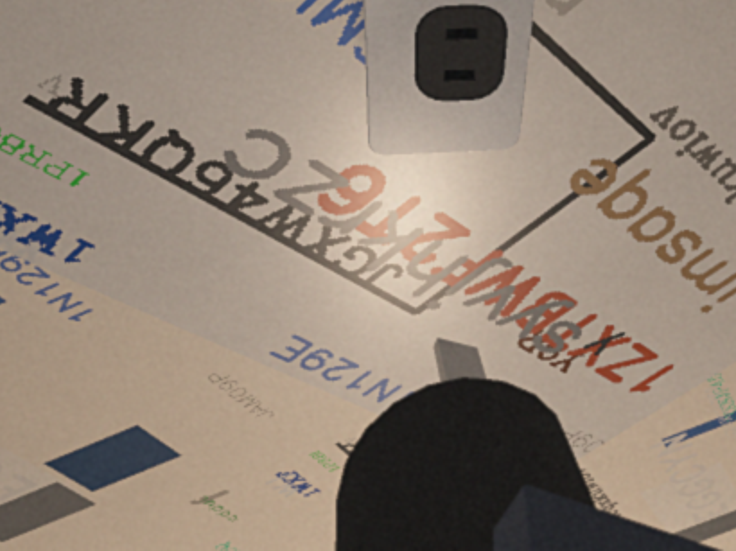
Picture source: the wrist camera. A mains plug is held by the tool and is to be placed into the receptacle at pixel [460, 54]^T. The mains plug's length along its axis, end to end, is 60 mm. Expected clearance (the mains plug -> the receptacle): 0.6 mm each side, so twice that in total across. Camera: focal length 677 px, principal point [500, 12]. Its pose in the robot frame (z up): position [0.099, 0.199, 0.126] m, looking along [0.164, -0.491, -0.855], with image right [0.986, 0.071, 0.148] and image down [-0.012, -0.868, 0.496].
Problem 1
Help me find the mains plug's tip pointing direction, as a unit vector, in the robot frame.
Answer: [-0.06, -0.37, -0.93]

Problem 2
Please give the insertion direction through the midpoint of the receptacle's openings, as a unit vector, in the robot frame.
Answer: [0.00, 0.00, -1.00]

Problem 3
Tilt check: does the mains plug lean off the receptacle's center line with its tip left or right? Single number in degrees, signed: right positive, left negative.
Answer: -5.9

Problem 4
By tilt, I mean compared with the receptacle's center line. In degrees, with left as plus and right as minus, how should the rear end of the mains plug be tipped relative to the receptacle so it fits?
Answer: +5.9°

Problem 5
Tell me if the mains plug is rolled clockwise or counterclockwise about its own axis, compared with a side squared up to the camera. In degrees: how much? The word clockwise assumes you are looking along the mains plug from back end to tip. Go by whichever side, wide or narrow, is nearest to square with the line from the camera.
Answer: clockwise, 31.9°

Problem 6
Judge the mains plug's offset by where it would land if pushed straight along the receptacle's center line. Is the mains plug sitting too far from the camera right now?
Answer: No

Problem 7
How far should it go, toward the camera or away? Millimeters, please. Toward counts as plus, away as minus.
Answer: -1.4 mm

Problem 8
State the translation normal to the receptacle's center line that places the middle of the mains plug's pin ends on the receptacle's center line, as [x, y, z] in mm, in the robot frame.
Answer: [11.7, 0.1, 0.0]

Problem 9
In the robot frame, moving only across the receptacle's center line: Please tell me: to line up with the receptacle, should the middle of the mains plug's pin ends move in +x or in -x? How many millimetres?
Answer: +x, 11.7 mm

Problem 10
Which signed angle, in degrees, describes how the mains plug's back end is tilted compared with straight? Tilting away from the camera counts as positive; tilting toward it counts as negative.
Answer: -21.0°

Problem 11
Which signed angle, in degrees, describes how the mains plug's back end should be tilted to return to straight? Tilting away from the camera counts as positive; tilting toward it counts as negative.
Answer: +21.0°

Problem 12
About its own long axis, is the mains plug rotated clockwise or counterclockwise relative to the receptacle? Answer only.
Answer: clockwise

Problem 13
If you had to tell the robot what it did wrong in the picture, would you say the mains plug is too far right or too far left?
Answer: I'd say it's too far left.

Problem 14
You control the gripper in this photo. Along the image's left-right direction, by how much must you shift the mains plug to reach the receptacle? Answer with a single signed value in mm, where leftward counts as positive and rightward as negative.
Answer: -11.6 mm

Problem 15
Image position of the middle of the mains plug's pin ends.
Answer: [438, 385]

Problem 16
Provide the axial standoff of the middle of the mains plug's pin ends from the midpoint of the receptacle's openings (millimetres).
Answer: 86.4 mm

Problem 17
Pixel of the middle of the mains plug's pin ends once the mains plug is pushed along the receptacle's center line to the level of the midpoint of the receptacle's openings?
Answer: [414, 56]
